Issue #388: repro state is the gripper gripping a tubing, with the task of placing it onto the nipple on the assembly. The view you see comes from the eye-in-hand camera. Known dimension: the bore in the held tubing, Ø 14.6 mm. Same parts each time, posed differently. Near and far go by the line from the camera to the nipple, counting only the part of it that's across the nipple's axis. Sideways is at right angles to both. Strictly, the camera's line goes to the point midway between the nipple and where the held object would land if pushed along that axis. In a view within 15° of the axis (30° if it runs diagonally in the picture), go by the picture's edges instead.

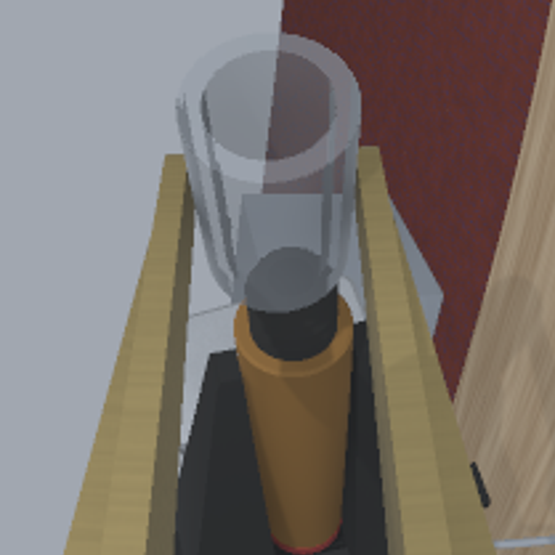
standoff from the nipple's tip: 8.2 mm

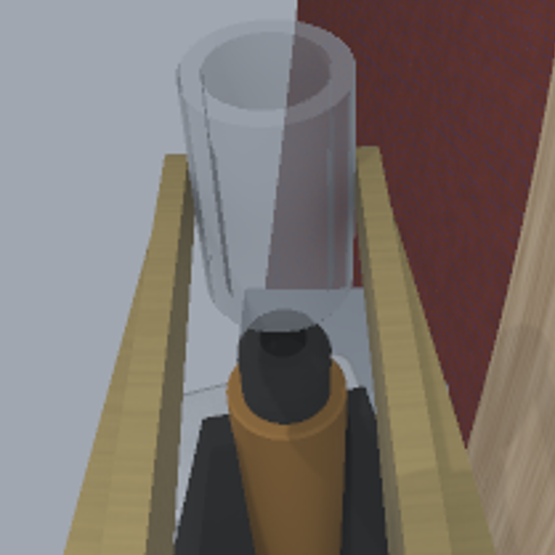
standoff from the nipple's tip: 14.8 mm

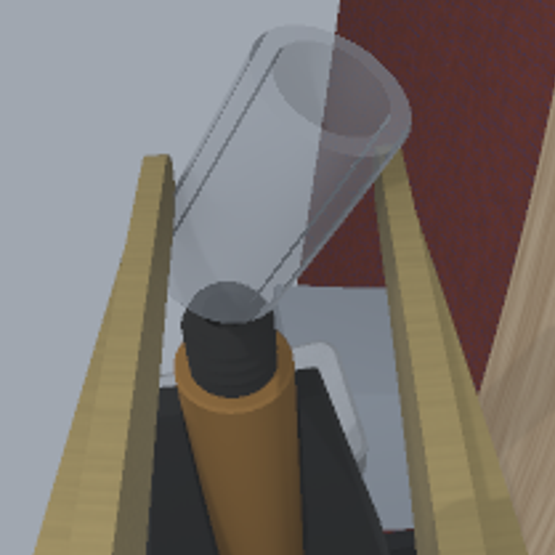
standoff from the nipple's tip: 13.0 mm

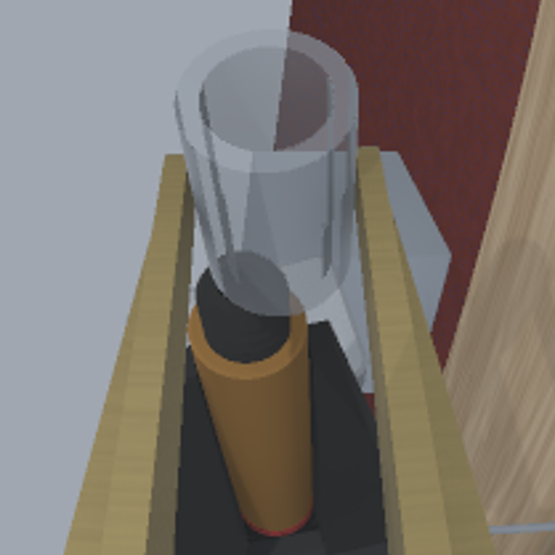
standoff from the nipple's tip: 8.1 mm

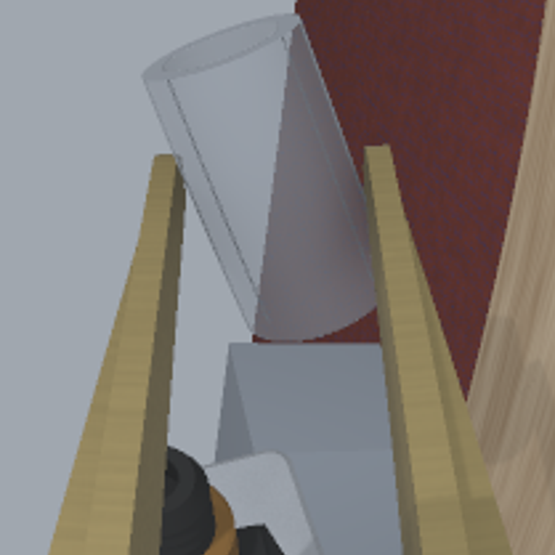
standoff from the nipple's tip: 13.8 mm

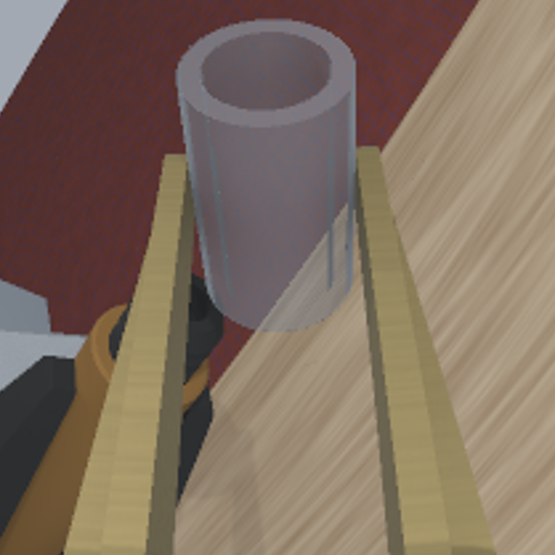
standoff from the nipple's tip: 11.4 mm

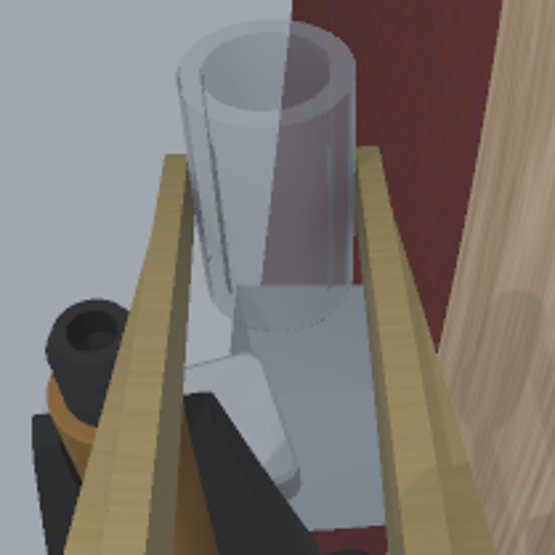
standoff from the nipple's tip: 0.1 mm

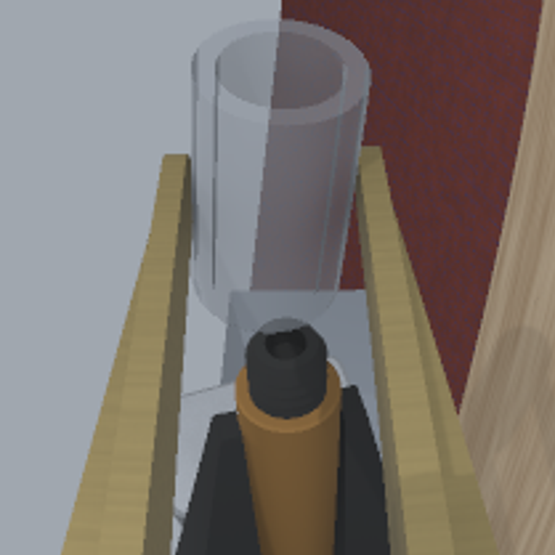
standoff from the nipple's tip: 30.7 mm
